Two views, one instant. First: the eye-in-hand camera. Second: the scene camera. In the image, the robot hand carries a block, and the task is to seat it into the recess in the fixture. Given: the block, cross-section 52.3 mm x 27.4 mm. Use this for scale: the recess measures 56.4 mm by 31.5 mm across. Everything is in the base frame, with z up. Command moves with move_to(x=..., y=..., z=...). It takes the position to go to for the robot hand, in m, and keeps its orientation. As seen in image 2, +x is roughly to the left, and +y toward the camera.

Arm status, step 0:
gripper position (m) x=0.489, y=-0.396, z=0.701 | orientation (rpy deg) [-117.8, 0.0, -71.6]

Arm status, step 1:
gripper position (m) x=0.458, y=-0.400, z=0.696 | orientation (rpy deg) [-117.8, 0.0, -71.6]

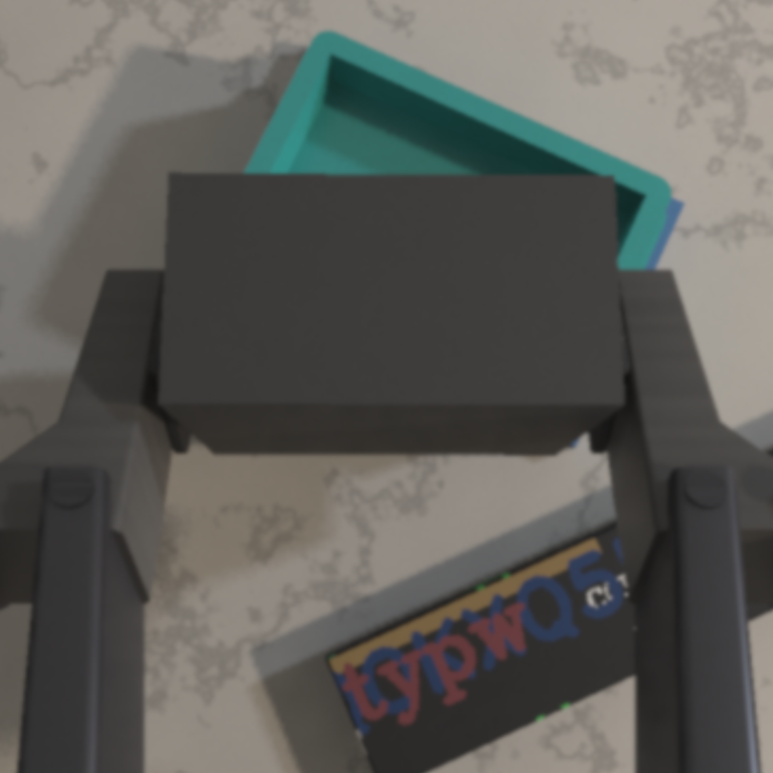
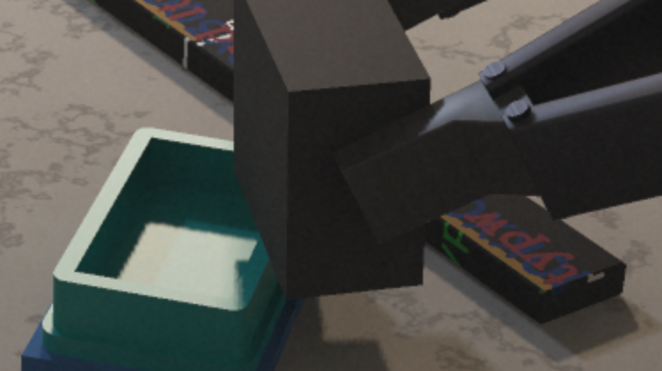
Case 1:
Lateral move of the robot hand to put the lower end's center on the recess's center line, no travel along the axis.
move_to(x=0.486, y=-0.401, z=0.696)
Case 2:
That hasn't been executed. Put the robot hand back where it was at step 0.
move_to(x=0.489, y=-0.396, z=0.701)
